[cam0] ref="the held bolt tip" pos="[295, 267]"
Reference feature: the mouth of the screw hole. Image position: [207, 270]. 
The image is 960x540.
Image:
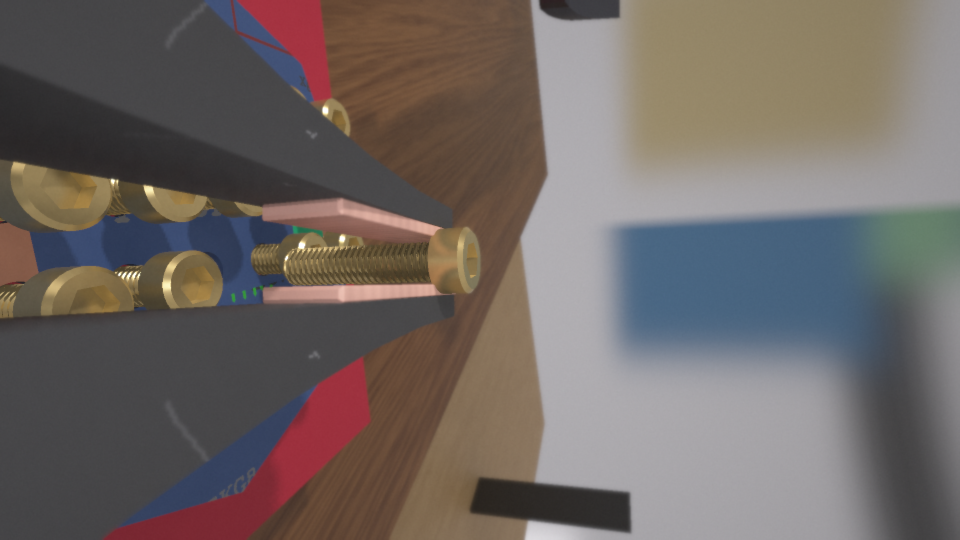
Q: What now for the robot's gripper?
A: It's lined up and straight, so push it straight in.

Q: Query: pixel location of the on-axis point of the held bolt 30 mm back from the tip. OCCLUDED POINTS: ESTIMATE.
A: [426, 261]

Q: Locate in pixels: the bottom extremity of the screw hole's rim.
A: [208, 289]

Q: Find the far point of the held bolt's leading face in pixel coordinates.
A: [306, 266]

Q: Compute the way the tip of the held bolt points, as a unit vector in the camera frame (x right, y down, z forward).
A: [-0.96, 0.03, 0.29]

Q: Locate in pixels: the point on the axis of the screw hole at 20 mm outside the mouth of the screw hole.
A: [281, 268]

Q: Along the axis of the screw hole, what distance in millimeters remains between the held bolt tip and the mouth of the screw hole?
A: 23.3 mm

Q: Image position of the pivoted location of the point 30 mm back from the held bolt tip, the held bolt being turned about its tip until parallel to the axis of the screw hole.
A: [426, 262]

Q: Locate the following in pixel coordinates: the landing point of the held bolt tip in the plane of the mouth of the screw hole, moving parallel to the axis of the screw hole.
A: [207, 270]
